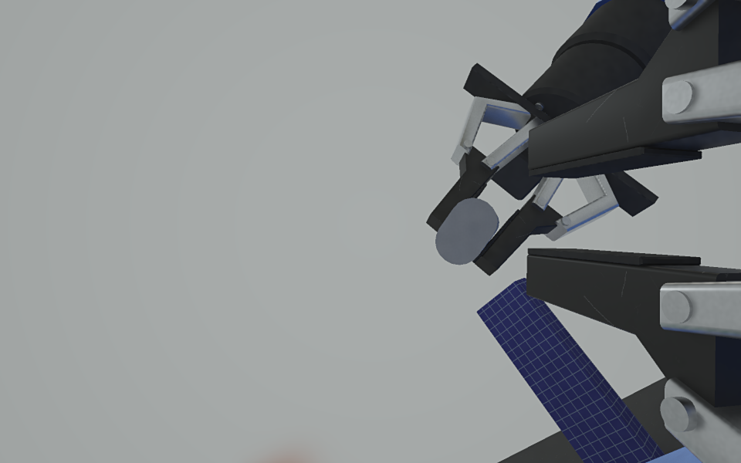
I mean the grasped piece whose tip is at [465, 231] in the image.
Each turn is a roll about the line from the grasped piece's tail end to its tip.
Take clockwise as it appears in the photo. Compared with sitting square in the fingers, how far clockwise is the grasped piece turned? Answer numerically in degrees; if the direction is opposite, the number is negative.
-5

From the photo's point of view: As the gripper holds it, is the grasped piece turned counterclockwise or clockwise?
Counterclockwise
